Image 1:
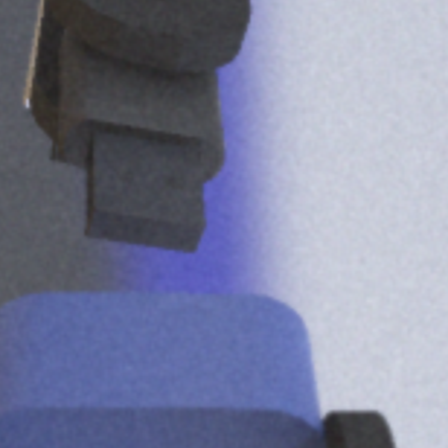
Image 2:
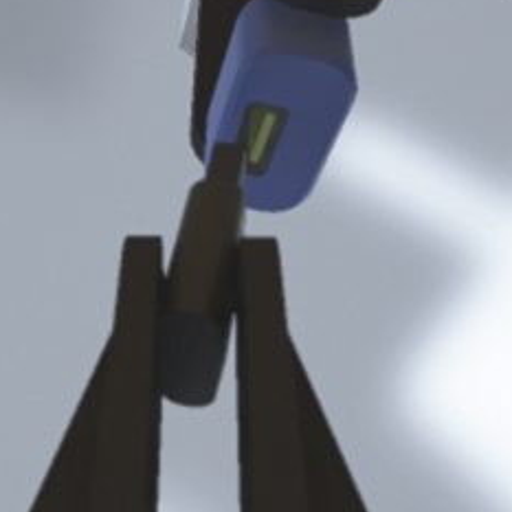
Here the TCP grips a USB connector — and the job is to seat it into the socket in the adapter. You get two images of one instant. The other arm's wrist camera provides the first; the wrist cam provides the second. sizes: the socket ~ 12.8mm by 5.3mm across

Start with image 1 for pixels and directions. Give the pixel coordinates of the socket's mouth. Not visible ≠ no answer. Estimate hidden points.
x=155, y=333
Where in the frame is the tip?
x=145, y=232
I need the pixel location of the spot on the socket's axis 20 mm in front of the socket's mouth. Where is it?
x=154, y=212
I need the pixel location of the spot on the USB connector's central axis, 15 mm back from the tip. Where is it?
x=141, y=136
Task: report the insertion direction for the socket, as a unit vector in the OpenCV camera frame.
[0.01, 0.74, -0.68]
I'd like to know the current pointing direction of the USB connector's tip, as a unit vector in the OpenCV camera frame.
[0.03, 0.81, -0.58]
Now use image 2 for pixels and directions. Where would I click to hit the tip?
x=229, y=175
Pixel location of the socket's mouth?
x=256, y=140
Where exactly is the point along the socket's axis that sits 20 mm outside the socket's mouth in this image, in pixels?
x=256, y=232
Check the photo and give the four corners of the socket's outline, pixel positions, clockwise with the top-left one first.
x=251, y=104, x=285, y=112, x=261, y=174, x=229, y=167
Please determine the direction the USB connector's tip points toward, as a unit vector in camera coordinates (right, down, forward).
[0.18, -0.68, 0.72]
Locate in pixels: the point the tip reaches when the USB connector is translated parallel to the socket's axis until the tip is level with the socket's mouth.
x=230, y=129
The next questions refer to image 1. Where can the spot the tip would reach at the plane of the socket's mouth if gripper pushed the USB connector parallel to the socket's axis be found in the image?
x=145, y=300
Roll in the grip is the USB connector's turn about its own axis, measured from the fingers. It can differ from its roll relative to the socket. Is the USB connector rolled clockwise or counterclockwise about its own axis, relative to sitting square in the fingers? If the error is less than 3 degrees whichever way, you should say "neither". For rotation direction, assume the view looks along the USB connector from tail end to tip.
neither
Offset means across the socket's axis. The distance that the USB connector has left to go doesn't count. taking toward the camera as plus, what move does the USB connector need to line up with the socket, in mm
-4.4 mm
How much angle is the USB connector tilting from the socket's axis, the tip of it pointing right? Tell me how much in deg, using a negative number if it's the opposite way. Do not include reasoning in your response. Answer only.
1
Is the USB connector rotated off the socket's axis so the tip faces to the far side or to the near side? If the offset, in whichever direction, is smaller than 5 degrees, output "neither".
Far side
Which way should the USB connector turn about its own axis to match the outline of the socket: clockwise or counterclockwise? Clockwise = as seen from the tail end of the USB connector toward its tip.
Clockwise
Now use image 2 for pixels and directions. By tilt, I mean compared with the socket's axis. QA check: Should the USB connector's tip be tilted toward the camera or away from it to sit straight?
The tip should be tilted 3° toward the camera.
